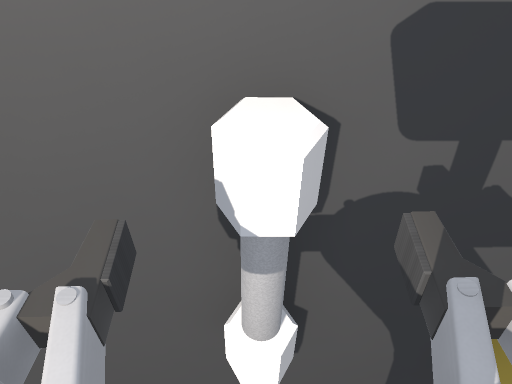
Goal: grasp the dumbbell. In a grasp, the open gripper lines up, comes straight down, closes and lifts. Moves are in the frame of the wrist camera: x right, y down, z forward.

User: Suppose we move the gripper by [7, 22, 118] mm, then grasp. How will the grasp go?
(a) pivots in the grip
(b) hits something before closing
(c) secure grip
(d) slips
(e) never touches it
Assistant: c

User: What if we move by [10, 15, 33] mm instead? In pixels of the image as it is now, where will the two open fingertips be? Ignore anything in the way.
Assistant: [186, 269] and [397, 264]

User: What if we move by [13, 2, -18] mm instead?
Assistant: [166, 253] and [475, 245]

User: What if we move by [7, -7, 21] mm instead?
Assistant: [171, 208] and [400, 202]

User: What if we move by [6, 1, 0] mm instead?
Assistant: [154, 240] and [420, 233]

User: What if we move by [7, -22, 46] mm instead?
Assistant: [184, 168] and [378, 163]

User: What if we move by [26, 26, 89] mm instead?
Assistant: [235, 270] and [391, 266]
